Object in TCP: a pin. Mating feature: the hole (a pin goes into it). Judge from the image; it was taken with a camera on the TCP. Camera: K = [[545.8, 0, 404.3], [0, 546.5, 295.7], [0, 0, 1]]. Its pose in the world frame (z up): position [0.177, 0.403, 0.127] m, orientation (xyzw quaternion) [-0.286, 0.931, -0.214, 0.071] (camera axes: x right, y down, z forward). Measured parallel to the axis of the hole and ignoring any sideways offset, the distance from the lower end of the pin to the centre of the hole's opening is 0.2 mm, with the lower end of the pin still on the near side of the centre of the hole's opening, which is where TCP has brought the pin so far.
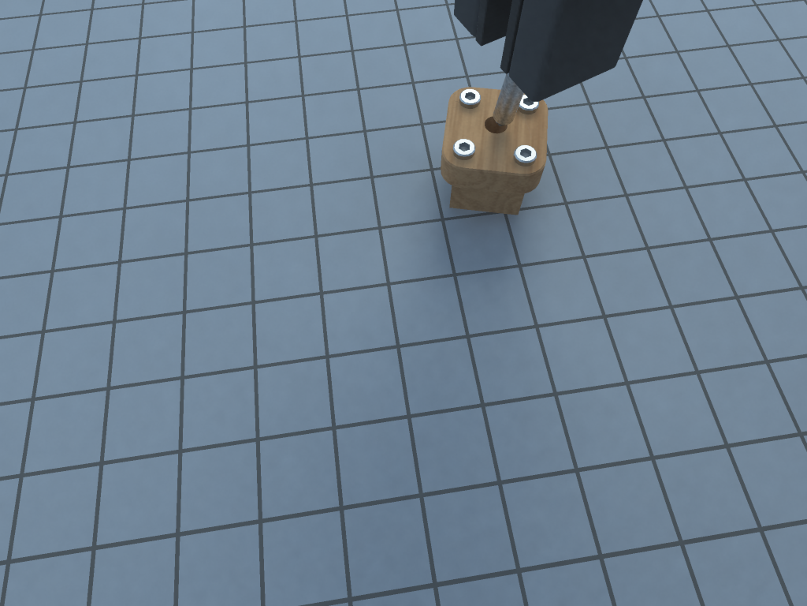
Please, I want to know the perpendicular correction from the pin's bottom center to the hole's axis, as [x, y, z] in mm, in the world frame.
[1.0, 0.6, 0.0]
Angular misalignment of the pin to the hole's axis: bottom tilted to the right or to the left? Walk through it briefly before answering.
Bottom at (500, 124)
10 mm back along its center line: (510, 97)
If it were straight, that would be at (506, 94)
The difference has a component of 4.1 px to the right
At about 4.2 px/mm, that's 4.1 / 4.2 = 1.0 mm
Its back end leans asin(1.0 / 10) = 6° that way, so its bottom points to the left
Final answer: Left
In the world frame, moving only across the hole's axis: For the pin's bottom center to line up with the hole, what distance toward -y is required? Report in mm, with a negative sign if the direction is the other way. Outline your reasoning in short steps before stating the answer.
Move to the right ≈ -1.1 mm, along [-0.93, -0.37, 0.00]
Move away from the viewer ≈ -0.2 mm, along [0.37, -0.93, 0.00]
y: -1.1 × -0.37 + -0.2 × -0.93 = 0.6 mm
Final answer: -0.6
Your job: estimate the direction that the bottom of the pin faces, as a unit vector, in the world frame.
[0.12, -0.04, -0.99]
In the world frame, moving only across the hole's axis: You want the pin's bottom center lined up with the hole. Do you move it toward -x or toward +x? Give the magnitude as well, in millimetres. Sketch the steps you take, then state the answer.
Move to the right ≈ -1.1 mm, along [-0.93, -0.37, 0.00]
Move away from the viewer ≈ -0.2 mm, along [0.37, -0.93, 0.00]
x: -1.1 × -0.93 + -0.2 × 0.37 = 0.9 mm
Final answer: +x, 0.9 mm
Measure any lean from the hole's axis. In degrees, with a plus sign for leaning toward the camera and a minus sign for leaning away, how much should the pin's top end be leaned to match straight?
-5°
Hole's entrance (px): (496, 124)
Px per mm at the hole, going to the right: 3.9
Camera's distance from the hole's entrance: 14.9 cm
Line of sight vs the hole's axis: 44°
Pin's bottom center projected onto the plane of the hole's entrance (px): (500, 124)
